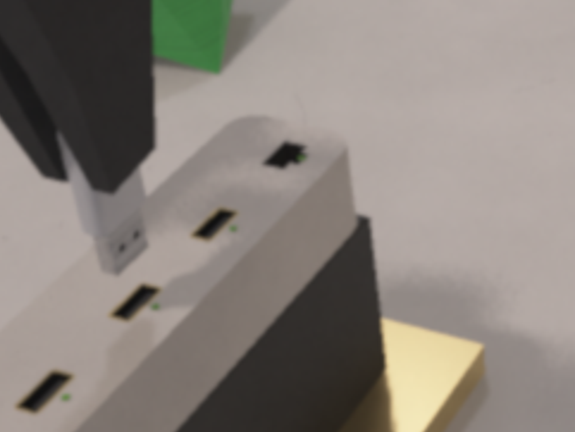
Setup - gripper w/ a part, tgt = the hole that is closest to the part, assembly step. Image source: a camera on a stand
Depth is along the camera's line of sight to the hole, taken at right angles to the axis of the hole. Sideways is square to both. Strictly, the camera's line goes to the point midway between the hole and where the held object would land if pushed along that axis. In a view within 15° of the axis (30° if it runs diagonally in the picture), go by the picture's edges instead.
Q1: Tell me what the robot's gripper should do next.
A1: It's lined up and straight, so guide it straight in.
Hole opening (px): [135, 302]
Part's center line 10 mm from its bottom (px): [116, 222]
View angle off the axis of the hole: 54 degrees
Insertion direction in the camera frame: [0.01, 0.78, 0.63]
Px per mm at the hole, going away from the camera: 2.6
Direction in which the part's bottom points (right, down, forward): [0.01, 0.78, 0.63]
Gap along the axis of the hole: 12.1 mm
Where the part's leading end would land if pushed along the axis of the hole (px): [135, 302]
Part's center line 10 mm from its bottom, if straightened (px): [116, 222]
